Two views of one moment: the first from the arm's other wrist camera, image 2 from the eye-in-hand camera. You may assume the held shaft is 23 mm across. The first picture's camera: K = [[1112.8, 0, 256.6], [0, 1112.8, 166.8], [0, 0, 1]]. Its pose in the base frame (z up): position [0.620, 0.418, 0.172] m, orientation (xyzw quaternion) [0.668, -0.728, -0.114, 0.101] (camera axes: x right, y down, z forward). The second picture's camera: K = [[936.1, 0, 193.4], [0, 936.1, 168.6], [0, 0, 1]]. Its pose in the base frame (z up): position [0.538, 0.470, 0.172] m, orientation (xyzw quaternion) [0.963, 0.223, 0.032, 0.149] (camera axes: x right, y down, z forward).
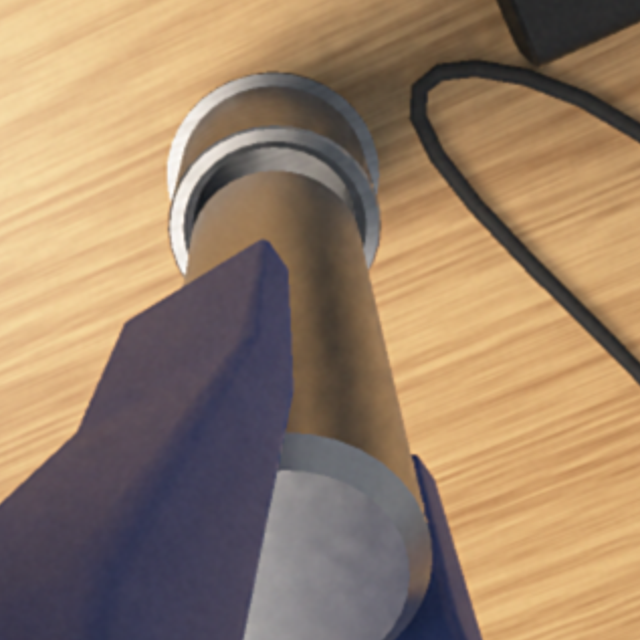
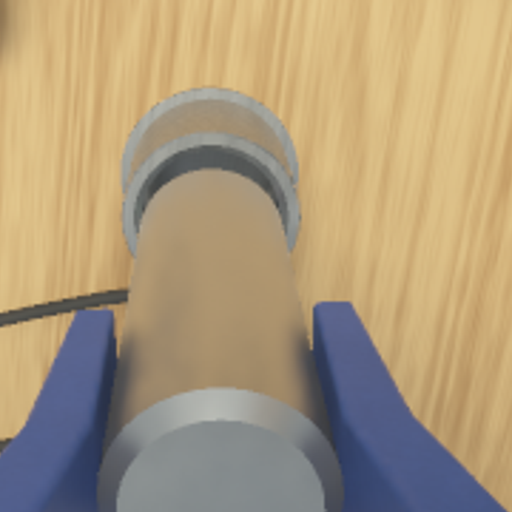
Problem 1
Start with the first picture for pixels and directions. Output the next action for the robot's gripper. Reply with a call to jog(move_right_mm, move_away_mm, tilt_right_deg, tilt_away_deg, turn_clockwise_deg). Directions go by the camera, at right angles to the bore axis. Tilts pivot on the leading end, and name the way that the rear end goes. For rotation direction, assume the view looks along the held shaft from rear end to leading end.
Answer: jog(-0.1, -0.1, 0, 0, 0)
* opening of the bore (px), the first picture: (274, 229)
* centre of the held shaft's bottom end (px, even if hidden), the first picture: (275, 246)
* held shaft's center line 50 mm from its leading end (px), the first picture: (281, 445)
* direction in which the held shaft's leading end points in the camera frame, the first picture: [0.00, -0.30, 0.95]
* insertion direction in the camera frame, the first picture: [0.00, -0.30, 0.95]
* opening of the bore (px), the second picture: (211, 219)
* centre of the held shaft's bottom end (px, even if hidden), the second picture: (210, 233)
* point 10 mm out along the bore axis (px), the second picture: (211, 241)
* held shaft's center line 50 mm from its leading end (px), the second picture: (216, 399)
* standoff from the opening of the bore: 6.4 mm
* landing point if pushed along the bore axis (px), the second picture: (210, 219)
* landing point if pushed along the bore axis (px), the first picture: (275, 229)
